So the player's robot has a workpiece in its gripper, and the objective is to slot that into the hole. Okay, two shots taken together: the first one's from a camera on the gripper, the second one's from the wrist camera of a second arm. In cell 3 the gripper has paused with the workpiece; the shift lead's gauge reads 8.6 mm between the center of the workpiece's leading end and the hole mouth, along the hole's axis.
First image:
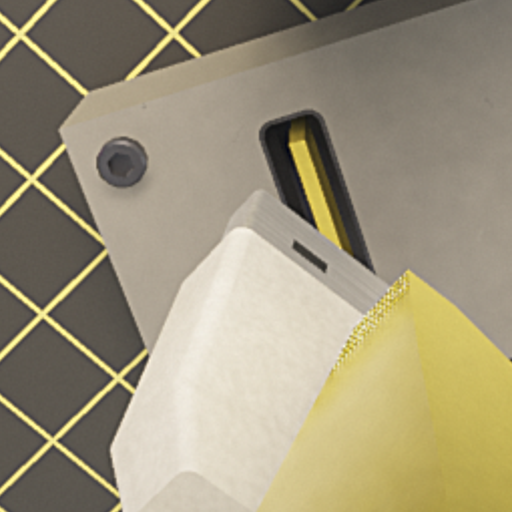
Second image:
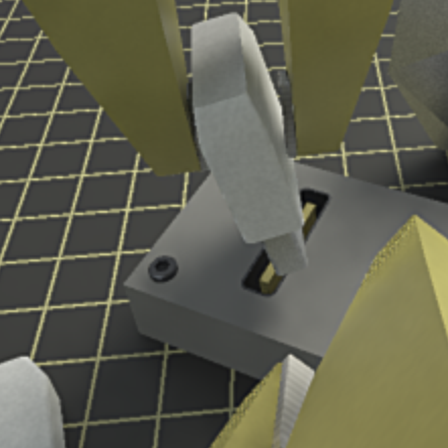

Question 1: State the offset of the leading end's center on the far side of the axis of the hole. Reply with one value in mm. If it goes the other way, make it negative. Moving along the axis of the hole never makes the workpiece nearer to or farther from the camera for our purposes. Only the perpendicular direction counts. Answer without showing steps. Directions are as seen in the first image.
2
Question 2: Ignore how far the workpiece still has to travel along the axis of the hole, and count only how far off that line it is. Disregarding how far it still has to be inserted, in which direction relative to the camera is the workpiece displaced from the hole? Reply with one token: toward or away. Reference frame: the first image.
away
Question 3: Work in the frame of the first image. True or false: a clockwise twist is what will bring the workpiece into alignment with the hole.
True
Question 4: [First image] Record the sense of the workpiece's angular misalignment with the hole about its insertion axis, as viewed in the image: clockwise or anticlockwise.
anticlockwise
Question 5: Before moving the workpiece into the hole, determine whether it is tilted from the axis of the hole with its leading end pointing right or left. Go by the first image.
right
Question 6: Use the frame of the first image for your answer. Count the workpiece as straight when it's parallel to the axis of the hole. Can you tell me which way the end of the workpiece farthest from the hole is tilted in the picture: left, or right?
Left
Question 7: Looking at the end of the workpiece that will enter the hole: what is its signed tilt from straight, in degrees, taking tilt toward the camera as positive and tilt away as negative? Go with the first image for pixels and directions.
8°
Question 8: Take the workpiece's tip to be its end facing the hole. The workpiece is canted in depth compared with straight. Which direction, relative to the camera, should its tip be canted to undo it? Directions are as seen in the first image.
Away from the camera
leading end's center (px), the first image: (343,279)
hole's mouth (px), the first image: (326,230)
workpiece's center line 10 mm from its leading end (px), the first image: (331,337)
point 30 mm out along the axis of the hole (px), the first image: (329,369)
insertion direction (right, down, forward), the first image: [0.00, -0.25, 0.97]
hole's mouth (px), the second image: (288,238)
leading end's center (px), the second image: (284,218)
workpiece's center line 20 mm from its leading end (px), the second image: (253,143)
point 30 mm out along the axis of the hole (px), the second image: (275,123)
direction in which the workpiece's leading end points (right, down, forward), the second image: [0.22, 0.76, 0.61]
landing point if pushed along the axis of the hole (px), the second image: (287,247)
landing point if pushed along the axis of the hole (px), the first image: (341,246)
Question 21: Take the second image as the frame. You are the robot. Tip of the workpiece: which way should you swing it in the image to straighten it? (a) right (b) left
b
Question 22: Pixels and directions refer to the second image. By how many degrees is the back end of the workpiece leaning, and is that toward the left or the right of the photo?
11°, toward the left.
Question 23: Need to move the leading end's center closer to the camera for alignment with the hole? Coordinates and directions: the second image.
no
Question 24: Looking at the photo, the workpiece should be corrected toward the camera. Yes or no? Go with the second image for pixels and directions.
No
